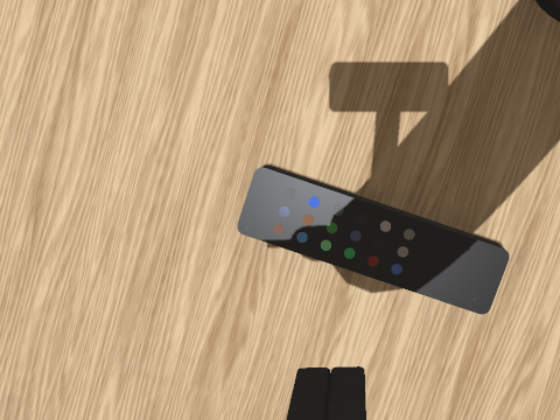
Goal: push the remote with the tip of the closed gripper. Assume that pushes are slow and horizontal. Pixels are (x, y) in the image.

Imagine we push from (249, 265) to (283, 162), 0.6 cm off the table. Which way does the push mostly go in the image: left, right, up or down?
up

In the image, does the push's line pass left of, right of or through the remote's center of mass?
Left of it

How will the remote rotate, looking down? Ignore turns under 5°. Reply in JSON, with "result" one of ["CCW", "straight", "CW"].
{"result": "CW"}
